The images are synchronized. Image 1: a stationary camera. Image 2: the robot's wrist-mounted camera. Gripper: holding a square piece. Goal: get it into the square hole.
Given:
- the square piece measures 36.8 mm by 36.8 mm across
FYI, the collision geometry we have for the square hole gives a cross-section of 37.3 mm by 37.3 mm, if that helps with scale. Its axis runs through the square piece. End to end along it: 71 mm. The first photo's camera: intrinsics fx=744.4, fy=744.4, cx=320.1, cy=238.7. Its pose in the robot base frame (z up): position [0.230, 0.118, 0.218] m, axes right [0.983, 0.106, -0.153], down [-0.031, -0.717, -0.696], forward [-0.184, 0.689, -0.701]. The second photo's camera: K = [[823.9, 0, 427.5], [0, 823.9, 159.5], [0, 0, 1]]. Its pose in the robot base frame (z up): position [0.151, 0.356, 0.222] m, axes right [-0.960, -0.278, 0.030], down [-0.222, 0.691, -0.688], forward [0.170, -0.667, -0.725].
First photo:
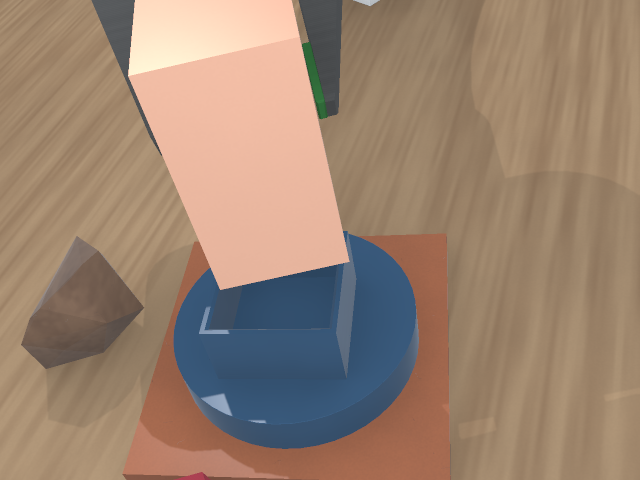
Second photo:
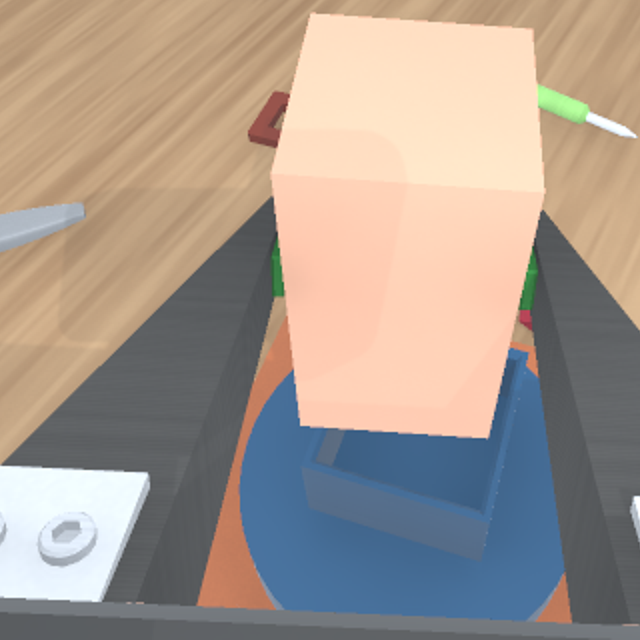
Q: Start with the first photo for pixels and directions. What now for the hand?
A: Turn the square piece 14° clockwise, as seen from its top. Move the square piece 4.8 mm to the left and 1.6 mm away from the viewer. Then guide it straight in.
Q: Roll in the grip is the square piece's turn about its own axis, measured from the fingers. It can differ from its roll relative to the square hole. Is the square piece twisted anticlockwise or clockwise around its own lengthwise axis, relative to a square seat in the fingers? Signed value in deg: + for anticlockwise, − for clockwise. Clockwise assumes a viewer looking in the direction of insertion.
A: -1
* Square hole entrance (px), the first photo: (276, 280)
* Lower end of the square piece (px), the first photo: (278, 229)
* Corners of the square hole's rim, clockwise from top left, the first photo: (231, 239), (339, 236), (328, 326), (207, 327)
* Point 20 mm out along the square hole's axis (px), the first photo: (263, 236)
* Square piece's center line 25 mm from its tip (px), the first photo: (258, 166)
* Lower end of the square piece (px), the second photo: (400, 350)
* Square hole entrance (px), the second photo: (421, 406)
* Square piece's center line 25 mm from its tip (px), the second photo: (404, 279)
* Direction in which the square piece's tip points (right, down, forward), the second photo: [-0.05, 0.70, 0.71]
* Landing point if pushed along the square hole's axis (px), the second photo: (400, 400)
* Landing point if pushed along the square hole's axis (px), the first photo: (292, 279)
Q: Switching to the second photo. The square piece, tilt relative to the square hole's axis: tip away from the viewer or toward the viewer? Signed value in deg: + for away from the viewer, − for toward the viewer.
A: -1
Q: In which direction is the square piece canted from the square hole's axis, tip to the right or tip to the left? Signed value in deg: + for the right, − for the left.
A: -1
